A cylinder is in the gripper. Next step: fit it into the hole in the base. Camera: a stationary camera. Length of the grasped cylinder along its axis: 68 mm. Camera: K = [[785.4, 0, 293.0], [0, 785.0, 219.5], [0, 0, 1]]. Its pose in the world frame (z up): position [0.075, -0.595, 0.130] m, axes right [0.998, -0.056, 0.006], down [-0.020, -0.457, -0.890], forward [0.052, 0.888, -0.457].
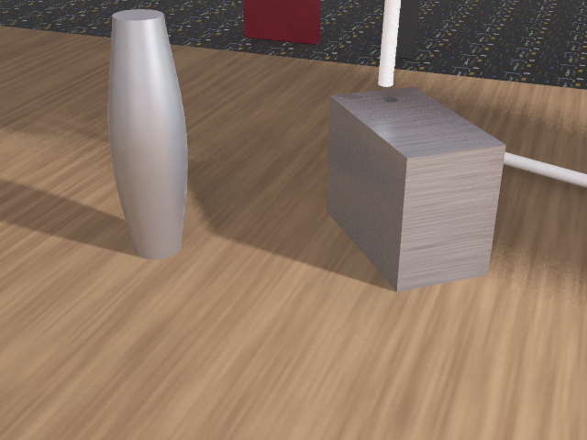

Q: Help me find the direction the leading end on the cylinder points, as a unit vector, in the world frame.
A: [-0.01, 0.08, -1.00]
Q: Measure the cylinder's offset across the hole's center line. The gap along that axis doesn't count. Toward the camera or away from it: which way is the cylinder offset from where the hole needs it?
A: Toward
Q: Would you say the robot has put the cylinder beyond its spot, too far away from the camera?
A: No
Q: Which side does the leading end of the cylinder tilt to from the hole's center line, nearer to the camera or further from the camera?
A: further
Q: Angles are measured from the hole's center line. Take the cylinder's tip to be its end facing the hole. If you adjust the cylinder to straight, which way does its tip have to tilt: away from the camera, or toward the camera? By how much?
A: Toward the camera, 4.3 degrees
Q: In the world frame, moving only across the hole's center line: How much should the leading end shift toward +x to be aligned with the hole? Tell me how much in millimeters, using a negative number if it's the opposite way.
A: 2.7
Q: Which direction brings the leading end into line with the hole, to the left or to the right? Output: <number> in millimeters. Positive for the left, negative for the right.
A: -1.9
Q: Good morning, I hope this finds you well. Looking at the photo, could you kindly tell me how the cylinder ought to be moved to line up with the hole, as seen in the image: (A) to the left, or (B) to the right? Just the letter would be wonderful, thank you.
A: B
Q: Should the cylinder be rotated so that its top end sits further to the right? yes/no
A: no
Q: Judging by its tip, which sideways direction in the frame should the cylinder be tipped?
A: Right
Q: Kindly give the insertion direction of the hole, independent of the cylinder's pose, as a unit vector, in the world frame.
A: [0.00, 0.00, -1.00]
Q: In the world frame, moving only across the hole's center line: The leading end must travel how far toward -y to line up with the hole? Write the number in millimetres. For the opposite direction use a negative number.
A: -4.2
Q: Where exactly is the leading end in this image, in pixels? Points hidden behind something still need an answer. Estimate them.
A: (385, 84)
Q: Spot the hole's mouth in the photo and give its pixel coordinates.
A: (390, 99)
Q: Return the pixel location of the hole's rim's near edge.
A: (389, 102)
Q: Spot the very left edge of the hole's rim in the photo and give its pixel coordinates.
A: (382, 99)
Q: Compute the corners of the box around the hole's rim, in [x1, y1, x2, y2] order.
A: [382, 97, 397, 102]
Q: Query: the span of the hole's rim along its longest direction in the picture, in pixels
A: 15 px
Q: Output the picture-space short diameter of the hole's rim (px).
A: 5 px
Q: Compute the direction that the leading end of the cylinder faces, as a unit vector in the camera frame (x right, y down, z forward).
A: [-0.02, 0.85, 0.52]
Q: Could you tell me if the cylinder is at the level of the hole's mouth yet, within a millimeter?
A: no
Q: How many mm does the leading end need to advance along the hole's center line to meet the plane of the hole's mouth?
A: 6.9 mm
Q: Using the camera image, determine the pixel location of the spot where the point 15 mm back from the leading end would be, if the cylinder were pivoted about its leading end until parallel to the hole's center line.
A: (388, 38)
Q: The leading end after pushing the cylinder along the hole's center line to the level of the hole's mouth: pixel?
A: (384, 103)
